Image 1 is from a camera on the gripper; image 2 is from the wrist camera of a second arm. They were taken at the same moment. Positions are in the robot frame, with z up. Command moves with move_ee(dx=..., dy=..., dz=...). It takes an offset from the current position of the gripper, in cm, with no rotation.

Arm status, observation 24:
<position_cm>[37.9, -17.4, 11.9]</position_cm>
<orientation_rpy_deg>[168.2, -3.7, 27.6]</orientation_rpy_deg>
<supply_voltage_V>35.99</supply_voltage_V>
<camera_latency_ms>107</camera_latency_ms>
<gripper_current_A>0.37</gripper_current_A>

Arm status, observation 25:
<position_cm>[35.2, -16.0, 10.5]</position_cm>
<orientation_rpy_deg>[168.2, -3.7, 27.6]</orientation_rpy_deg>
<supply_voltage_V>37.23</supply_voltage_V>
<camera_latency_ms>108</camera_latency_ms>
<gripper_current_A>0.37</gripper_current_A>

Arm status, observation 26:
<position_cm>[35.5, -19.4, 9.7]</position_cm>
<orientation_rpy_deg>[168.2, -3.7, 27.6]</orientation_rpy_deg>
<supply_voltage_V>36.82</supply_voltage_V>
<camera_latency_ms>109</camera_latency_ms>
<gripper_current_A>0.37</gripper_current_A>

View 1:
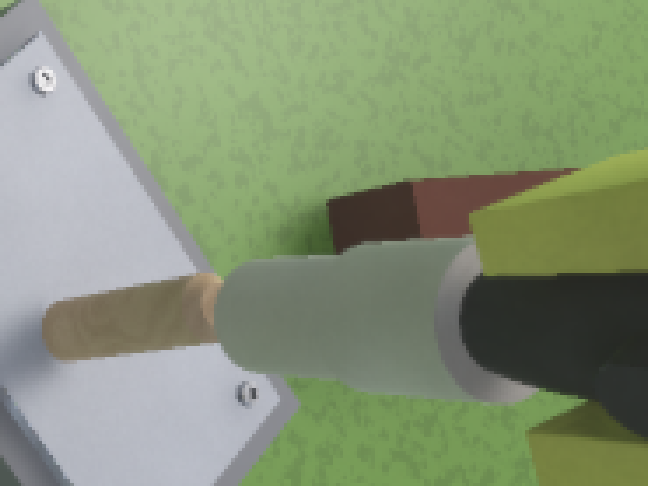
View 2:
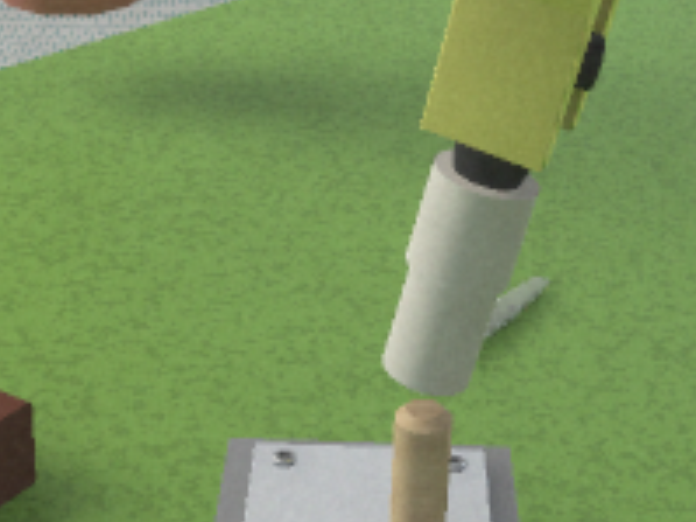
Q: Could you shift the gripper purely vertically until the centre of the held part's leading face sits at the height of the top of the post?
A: move_ee(dx=0.0, dy=0.0, dz=-0.5)
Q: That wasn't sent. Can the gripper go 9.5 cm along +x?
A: move_ee(dx=9.5, dy=0.0, dz=0.0)
